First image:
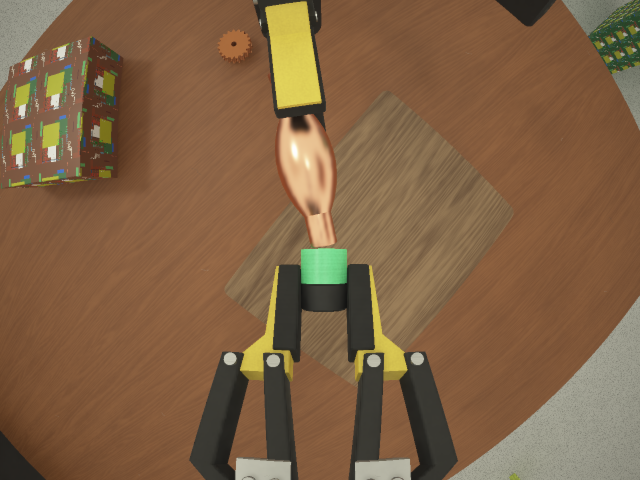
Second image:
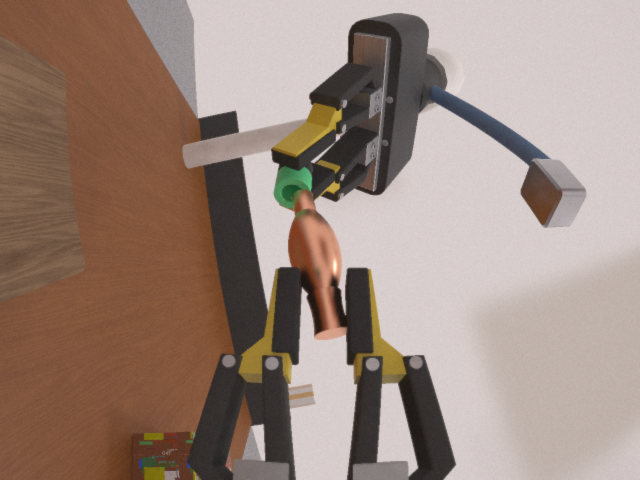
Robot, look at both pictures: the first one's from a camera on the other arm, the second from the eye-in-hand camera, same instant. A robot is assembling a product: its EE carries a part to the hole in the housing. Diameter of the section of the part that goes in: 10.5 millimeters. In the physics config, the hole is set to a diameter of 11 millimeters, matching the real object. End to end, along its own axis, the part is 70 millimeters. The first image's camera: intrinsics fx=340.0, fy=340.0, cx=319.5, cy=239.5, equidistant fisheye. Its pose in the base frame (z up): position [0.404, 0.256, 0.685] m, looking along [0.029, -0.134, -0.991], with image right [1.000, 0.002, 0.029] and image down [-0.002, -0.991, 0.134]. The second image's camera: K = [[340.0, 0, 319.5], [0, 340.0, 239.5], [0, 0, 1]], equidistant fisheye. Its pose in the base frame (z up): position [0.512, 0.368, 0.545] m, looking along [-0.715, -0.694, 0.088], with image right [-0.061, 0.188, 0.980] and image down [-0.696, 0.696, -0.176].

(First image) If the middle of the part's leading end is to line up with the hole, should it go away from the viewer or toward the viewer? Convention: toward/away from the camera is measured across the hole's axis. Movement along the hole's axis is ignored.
Away
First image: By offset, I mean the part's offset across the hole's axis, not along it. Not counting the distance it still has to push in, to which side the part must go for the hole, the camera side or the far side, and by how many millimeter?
To the far side, 5.0 mm.
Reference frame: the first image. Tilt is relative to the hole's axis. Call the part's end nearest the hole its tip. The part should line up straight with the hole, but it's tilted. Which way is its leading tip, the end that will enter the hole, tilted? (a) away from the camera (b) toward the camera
a
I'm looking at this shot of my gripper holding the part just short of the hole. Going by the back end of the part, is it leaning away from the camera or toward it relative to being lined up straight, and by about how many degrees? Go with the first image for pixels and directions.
Toward the camera, 12°
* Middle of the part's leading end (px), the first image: (324, 244)
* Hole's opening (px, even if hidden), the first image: (323, 249)
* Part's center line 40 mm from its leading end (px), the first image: (301, 143)
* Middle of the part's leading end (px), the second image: (302, 196)
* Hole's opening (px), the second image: (292, 194)
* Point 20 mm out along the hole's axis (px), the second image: (288, 221)
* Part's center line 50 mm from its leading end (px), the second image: (322, 288)
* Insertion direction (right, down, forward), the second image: [0.01, -0.72, 0.70]
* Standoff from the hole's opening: 1.8 mm
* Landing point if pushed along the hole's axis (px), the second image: (302, 193)
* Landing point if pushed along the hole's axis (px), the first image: (324, 249)
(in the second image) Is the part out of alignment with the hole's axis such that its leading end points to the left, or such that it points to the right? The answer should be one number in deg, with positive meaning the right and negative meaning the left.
-14
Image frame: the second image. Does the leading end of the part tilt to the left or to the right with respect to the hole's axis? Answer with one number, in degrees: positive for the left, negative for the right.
14
